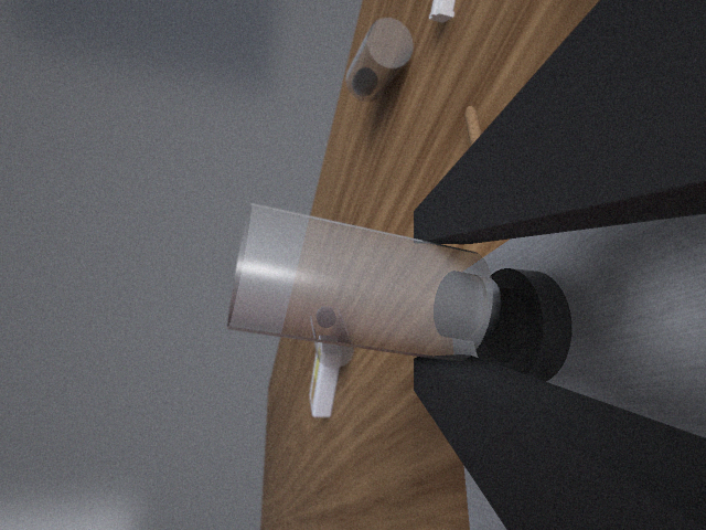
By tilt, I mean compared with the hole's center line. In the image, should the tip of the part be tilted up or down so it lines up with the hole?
up
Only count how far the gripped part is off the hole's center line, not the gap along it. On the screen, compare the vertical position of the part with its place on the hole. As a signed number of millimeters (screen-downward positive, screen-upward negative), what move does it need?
+3.4 mm
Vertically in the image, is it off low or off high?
High
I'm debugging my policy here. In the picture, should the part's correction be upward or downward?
Downward
